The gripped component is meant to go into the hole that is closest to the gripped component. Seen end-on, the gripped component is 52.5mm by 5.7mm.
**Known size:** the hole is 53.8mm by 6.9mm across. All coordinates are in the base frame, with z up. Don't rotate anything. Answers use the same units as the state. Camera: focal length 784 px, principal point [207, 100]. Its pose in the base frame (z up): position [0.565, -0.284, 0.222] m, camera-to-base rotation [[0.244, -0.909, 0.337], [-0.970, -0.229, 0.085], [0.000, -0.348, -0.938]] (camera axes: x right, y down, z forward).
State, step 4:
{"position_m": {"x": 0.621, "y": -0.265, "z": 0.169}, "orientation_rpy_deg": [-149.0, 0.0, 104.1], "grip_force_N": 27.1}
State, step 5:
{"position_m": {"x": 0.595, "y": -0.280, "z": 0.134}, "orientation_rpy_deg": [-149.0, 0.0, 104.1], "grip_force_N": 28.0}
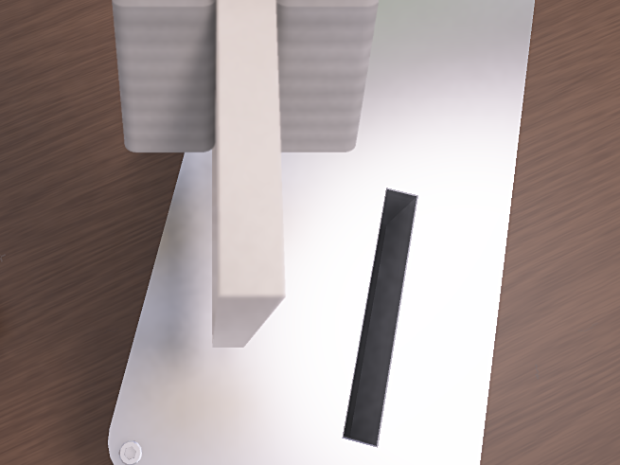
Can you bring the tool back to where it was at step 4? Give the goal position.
{"x": 0.621, "y": -0.265, "z": 0.169}

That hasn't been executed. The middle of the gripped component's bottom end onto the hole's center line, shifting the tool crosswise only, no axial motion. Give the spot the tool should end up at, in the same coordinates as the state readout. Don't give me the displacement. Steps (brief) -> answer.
Now at {"x": 0.595, "y": -0.280, "z": 0.134}
Move by {"x": -0.008, "y": -0.037, "z": 0.000}
x: 0.595 - 0.008 = 0.587
y: -0.280 - 0.037 = -0.317
z: 0.134 + 0.000 = 0.134
Answer: {"x": 0.587, "y": -0.317, "z": 0.134}

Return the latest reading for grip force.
28.0 N
